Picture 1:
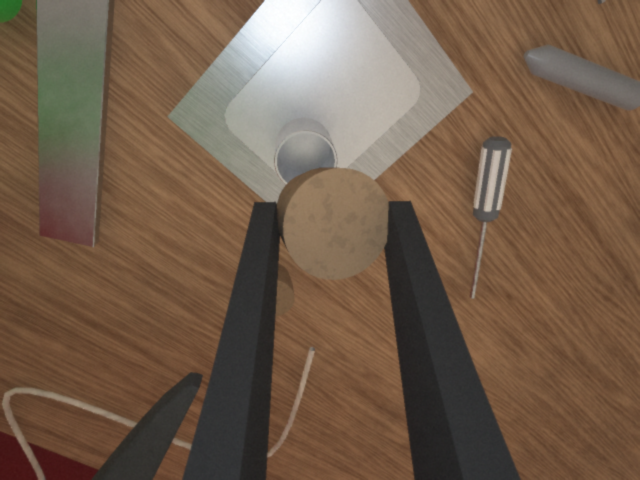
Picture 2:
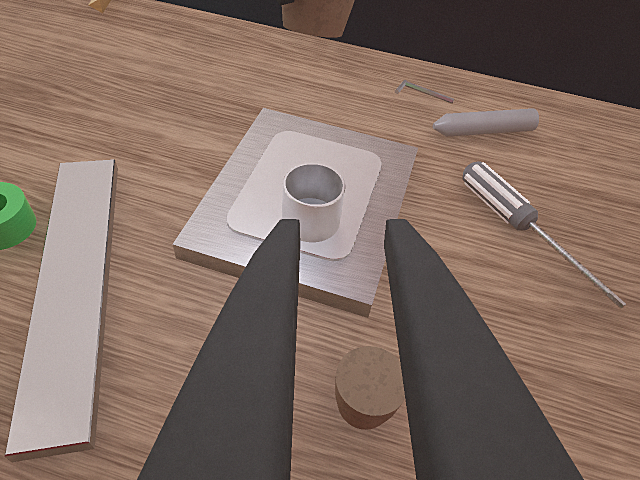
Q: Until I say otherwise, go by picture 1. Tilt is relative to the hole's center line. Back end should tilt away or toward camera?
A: away

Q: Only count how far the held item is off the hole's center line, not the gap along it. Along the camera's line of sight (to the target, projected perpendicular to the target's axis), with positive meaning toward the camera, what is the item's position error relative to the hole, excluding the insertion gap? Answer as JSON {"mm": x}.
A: {"mm": 10}

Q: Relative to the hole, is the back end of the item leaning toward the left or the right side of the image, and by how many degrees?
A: Toward the right side, 14 degrees

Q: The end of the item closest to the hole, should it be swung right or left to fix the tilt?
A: It should be swung right.
